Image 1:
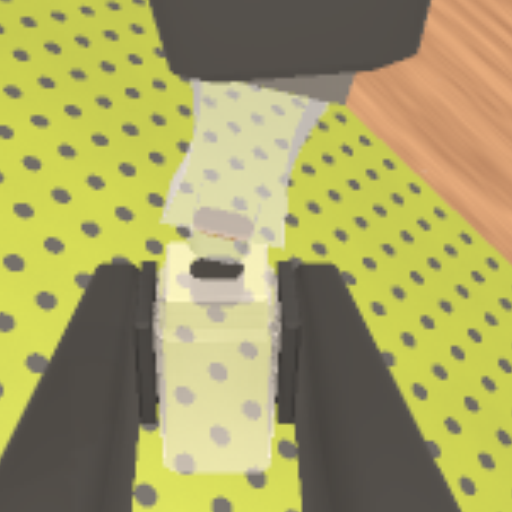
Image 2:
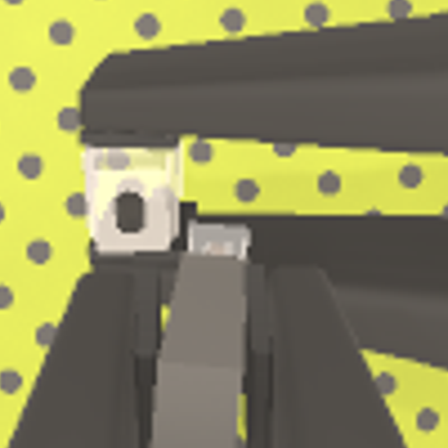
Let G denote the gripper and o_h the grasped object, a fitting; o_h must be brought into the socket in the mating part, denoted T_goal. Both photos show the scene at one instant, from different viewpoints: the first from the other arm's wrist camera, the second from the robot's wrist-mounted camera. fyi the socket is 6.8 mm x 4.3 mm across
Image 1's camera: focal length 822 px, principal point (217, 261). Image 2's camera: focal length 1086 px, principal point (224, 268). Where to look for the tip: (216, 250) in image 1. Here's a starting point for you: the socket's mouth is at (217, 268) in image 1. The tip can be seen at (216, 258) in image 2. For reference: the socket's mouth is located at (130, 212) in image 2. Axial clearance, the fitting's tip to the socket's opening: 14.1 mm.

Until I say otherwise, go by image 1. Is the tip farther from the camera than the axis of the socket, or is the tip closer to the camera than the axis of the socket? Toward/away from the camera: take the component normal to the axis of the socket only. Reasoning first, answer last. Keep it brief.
Image 1: tip at (216, 250), socket at (217, 268)
Image 2: tip at (216, 258), socket at (130, 212)
Let g be the gap along the axis, d the offset away from image 1's camera, and s the offset to the right in image 1
s ≈ 0.0 mm
In image 1 it looks 1.9 mm out along the axis: 0.72 g + 0.69 d = 1.9
In image 2 it looks 11.9 mm across the axis (right is positive): -0.99 d - 0.14 s = 11.9
Solving: g = 14.2 mm, d = -12.0 mm
=> Closer
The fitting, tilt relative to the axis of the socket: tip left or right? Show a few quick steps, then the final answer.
Tip at (216, 250)
10 mm back along its center line: (236, 171)
If it were straight, that would be at (216, 173)
The difference has a component of 20.1 px right
At about 10.45 px/mm, that's 20.1 / 10.45 = 1.9 mm
Its tail end leans asin(1.9 / 10) = 11° that way, so its tip points left
=> Left
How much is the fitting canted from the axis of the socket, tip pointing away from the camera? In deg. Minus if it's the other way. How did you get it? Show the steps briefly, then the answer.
Tip at (216, 250)
10 mm back along its center line: (236, 171)
If it were straight, that would be at (216, 173)
The difference has a component of 3.8 px farther from the camera
At about 6.36 px/mm, that's 3.8 / 6.36 = 0.6 mm
Its tail end leans asin(0.6 / 10) = 3° that way, so its tip points closer to the camera
=> -3
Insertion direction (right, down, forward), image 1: [0.00, 0.73, 0.69]
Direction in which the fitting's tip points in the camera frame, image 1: [-0.19, 0.75, 0.63]
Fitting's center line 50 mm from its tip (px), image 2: (194, 432)
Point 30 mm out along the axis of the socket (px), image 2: (118, 325)
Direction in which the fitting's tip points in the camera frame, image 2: [0.03, -0.31, 0.95]
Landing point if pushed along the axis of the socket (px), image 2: (214, 211)
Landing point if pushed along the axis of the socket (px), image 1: (216, 340)
